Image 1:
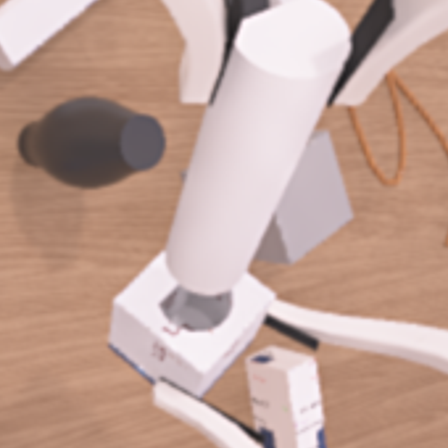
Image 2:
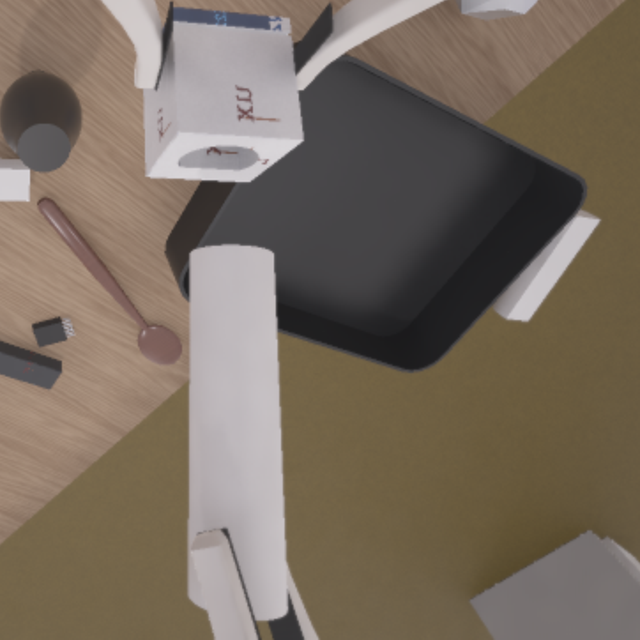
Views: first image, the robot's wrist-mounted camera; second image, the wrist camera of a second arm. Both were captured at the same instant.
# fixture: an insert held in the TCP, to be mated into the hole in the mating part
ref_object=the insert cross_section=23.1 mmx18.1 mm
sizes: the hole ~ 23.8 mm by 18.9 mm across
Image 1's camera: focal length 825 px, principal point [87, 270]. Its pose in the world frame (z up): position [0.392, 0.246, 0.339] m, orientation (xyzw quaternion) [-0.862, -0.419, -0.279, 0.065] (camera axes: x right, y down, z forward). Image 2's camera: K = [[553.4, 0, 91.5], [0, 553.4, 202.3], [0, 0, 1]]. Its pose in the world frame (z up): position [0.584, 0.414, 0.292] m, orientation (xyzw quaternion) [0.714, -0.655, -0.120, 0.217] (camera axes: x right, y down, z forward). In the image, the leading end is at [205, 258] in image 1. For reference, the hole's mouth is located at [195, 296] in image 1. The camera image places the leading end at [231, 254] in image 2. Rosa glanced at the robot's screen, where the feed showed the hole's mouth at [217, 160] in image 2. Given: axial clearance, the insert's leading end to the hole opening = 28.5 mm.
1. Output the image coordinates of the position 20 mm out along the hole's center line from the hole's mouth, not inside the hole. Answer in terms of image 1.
[204, 267]
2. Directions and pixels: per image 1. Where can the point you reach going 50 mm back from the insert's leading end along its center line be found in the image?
[247, 146]
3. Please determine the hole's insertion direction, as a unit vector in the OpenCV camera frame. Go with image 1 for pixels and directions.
[-0.02, 0.46, 0.89]
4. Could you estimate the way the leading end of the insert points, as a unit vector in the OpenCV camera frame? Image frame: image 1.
[-0.07, 0.49, 0.87]
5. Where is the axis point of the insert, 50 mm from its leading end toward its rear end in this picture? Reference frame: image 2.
[234, 444]
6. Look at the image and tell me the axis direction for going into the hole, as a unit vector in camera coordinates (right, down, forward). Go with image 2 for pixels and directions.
[0.00, -0.96, 0.29]
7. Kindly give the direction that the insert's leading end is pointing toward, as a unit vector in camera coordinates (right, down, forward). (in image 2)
[0.06, -0.95, 0.30]
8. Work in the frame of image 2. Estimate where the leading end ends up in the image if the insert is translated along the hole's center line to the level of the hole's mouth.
[224, 161]
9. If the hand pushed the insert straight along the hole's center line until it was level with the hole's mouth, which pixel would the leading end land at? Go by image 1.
[191, 301]
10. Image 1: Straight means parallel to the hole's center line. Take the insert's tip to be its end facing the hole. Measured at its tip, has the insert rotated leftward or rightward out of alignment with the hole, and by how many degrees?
Leftward, 2°
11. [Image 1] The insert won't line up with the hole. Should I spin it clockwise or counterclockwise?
Spin it 17° counterclockwise.
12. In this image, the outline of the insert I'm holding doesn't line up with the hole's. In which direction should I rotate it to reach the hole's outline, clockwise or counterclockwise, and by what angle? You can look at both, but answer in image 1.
Counterclockwise, 17°.
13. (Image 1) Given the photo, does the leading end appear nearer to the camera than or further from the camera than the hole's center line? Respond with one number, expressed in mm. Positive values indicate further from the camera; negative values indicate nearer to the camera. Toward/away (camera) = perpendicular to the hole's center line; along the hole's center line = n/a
-2.0
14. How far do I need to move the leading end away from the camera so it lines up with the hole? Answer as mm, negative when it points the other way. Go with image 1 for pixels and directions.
2.0
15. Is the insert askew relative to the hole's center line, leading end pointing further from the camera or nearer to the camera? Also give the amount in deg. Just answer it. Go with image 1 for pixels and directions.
nearer, 3°
